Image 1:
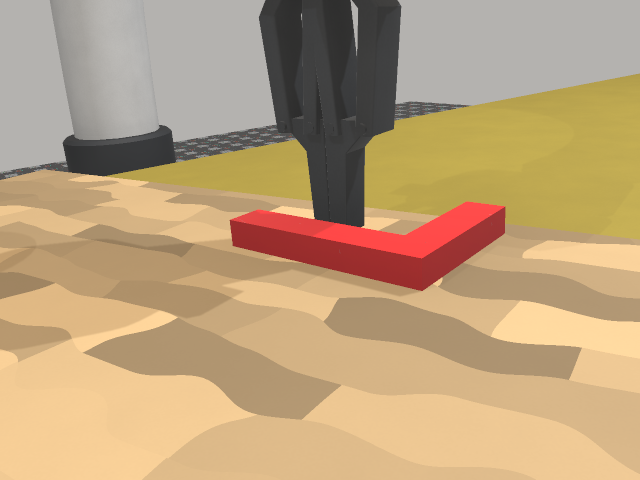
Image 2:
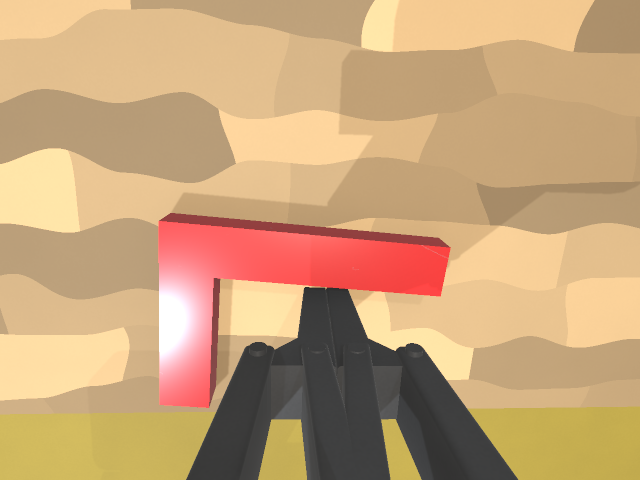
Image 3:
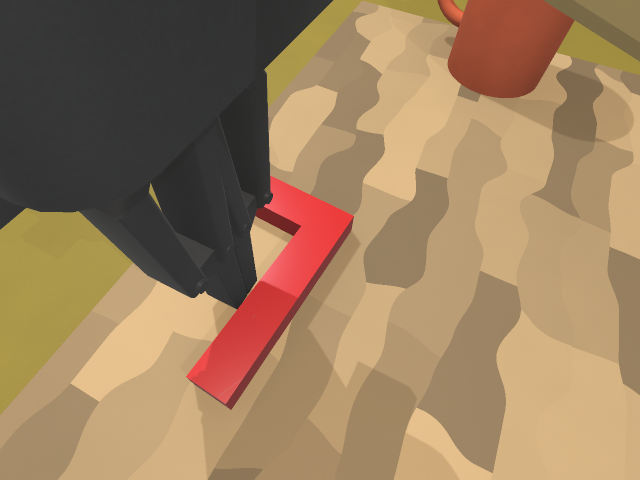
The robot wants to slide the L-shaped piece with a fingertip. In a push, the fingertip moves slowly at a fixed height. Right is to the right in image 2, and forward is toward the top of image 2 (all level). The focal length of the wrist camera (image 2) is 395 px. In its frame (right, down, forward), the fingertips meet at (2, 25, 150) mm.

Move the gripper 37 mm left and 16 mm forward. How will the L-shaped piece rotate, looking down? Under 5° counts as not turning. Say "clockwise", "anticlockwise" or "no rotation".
no rotation

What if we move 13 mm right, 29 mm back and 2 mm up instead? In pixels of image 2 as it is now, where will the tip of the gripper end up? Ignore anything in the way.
(357, 374)

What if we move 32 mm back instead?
(324, 379)
